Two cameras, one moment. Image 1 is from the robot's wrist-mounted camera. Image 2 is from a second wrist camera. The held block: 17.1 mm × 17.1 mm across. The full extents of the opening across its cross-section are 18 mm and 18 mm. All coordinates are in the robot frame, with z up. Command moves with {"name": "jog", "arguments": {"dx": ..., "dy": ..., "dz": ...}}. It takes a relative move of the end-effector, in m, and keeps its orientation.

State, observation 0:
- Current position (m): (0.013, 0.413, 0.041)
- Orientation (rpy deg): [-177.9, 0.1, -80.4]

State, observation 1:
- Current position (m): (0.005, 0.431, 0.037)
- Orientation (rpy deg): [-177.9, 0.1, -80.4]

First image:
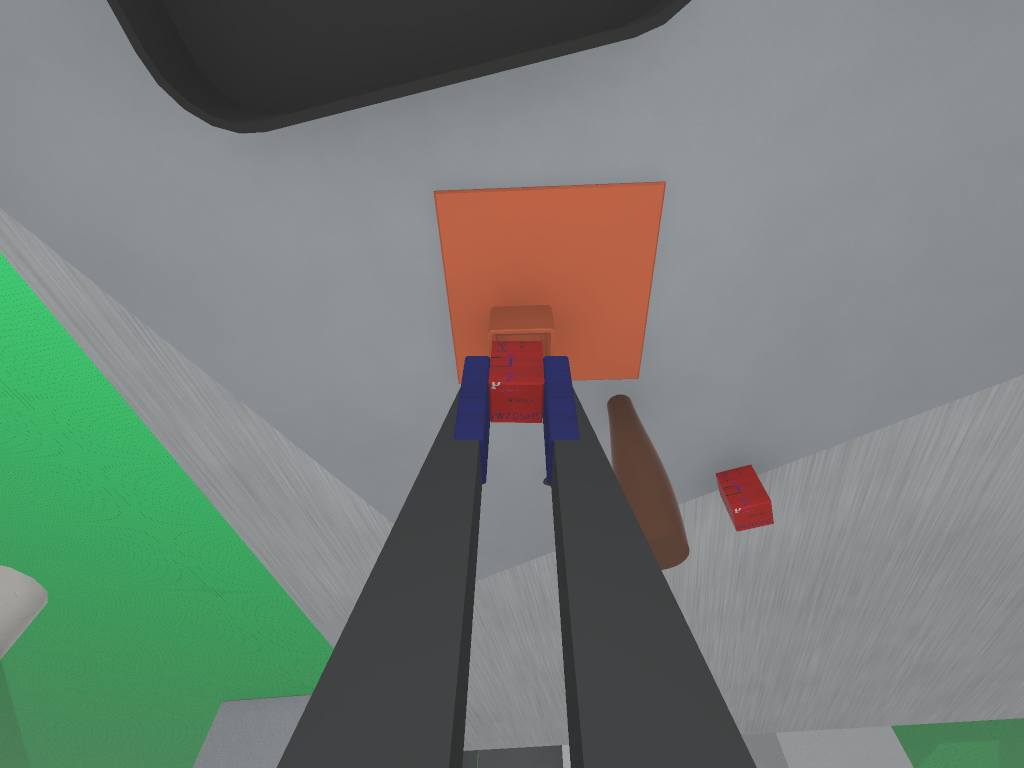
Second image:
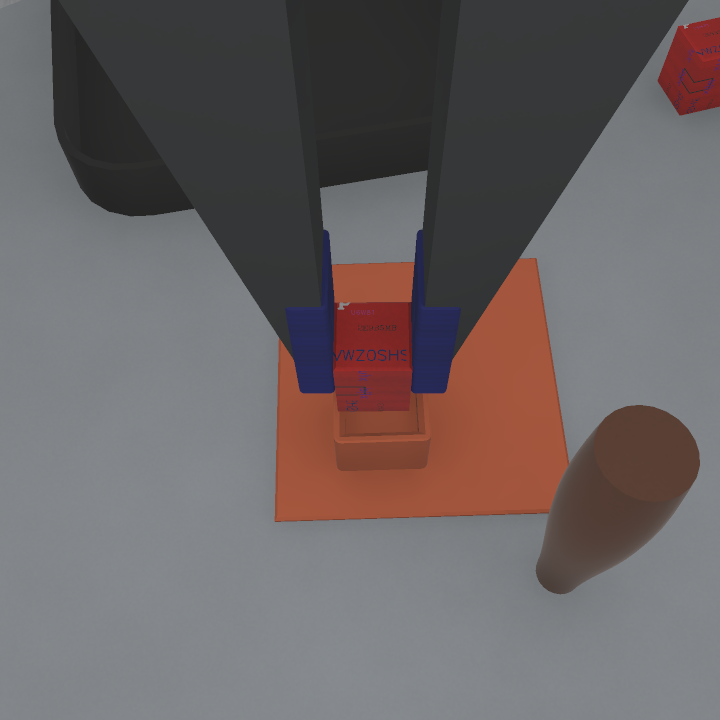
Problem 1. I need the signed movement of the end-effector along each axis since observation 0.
(-0.008, 0.018, -0.004)
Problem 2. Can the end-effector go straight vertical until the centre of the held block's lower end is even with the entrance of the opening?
{"name": "jog", "arguments": {"dx": 0.000, "dy": 0.000, "dz": -0.005}}
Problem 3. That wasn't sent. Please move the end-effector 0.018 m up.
{"name": "jog", "arguments": {"dx": 0.000, "dy": 0.000, "dz": 0.018}}
